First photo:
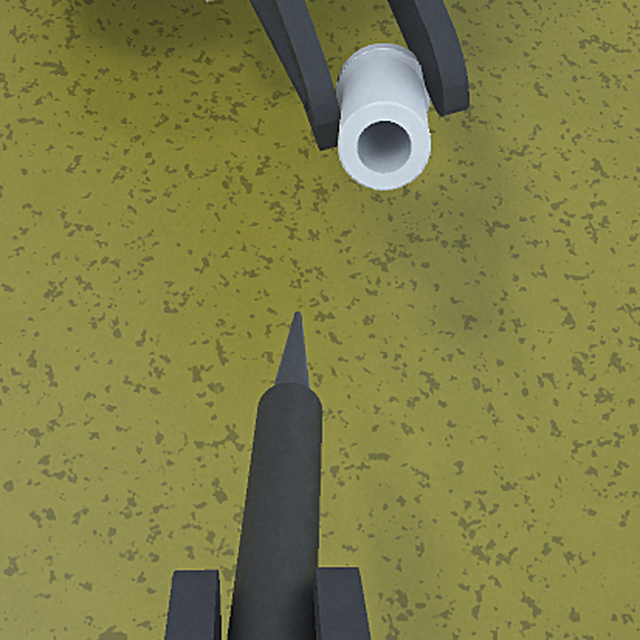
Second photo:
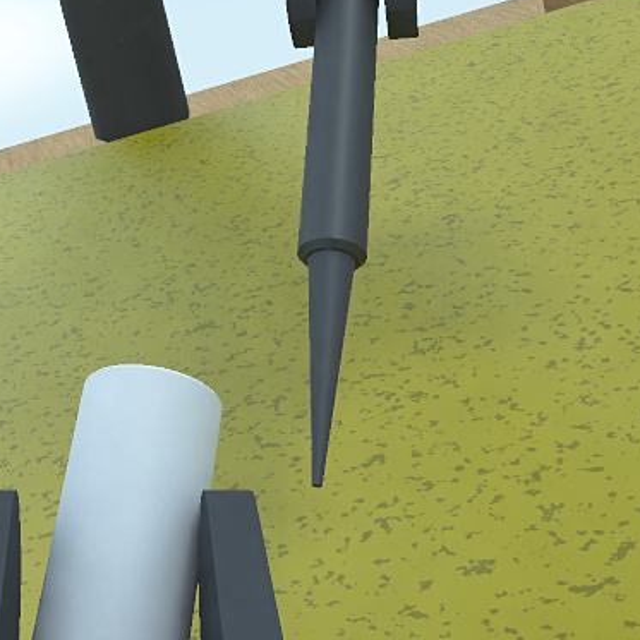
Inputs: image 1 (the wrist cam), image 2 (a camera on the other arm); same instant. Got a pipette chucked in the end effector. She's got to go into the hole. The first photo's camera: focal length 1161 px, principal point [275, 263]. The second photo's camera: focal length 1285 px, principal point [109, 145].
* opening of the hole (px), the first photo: [384, 147]
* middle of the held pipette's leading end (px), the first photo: [297, 314]
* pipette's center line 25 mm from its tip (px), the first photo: [292, 382]
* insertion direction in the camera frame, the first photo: [0.08, -0.39, 0.92]
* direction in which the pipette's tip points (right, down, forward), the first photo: [0.05, -0.39, 0.92]
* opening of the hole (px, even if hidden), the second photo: [153, 394]
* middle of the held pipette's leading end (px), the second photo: [317, 485]
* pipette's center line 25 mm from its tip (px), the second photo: [328, 310]
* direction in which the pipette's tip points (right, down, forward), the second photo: [-0.15, 0.82, -0.56]
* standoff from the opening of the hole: 2.3 mm
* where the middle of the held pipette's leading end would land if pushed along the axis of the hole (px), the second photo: [315, 503]
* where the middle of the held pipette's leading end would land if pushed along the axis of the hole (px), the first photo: [298, 309]

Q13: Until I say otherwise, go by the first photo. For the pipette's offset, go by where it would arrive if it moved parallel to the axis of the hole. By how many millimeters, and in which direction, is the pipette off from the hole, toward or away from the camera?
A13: 31.0 mm away from the camera

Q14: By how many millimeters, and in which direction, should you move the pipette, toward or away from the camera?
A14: 31.0 mm toward the camera

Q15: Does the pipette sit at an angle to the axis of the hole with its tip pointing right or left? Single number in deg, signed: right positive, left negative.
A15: -2

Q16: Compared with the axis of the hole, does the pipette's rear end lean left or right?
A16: right

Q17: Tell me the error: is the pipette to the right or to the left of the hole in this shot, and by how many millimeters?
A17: To the left, 12.4 millimeters

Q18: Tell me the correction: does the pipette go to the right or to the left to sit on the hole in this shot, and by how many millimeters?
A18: To the right, 12.4 millimeters
